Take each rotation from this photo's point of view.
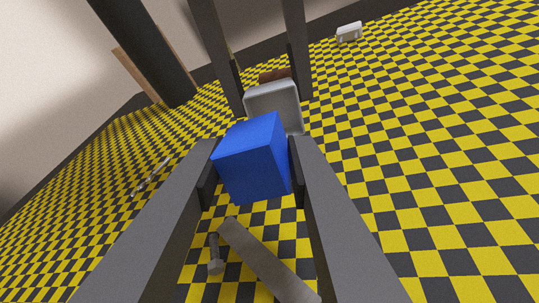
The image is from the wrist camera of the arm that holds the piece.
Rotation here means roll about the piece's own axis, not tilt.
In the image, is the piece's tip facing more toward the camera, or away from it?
Away

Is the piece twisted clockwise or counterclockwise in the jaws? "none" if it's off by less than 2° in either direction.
Counterclockwise

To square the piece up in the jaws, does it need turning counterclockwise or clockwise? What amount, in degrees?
18° clockwise
